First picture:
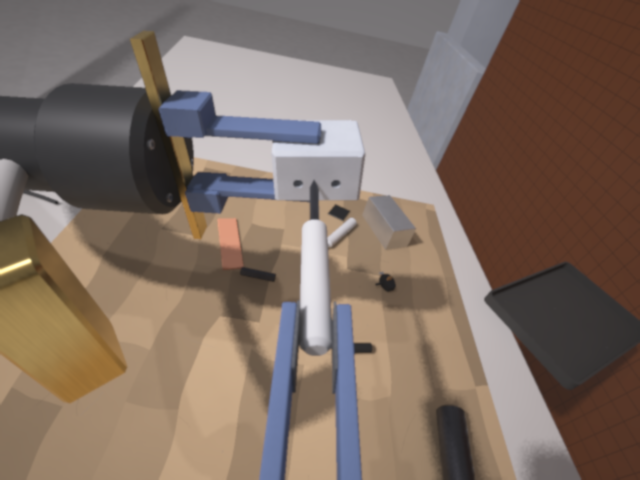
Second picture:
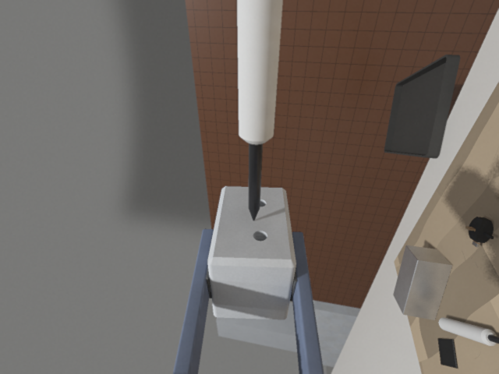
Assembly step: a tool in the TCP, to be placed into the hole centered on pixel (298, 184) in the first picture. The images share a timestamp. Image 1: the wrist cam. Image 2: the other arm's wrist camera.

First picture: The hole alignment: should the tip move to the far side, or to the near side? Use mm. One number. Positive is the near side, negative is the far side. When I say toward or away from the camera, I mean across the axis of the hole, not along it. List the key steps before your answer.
The first picture: tip at (314, 180), hole at (298, 184)
The second picture: tip at (253, 220), hole at (260, 235)
Let g be the gap along the axis, d the offset away from the first picture's camera, and s the offset to the right in the first picture
s ≈ 8.8 mm
In the first picture it looks -2.3 mm out along the axis: 0.58 g + 0.82 d - 0.03 s = -2.3
In the second picture it looks -3.1 mm across the axis (right is positive): 1.0 d - 0.05 s = -3.1
Solving: g = 0.3 mm, d = -2.7 mm
=> -2.7
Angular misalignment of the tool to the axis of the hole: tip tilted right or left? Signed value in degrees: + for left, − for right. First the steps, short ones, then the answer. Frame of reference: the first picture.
Tip at (314, 180)
50 mm back along its center line: (314, 245)
If it were straight, that would be at (316, 245)
The difference has a component of 2.0 px left
At about 2.26 px/mm, that's 2.0 / 2.26 = 0.9 mm
Its tail end leans asin(0.9 / 50) = 1° that way, so its tip points right
=> -1
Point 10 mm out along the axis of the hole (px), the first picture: (297, 195)
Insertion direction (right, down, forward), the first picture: [-0.04, -0.70, 0.71]
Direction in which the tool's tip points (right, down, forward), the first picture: [-0.02, -0.70, 0.71]
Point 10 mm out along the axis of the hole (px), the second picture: (261, 216)
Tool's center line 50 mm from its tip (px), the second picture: (257, 103)
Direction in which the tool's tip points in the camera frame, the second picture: [-0.01, 0.81, 0.59]
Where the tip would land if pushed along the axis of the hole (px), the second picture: (253, 220)
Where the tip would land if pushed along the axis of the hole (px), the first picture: (314, 179)
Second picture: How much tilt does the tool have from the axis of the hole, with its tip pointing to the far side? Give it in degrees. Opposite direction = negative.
1
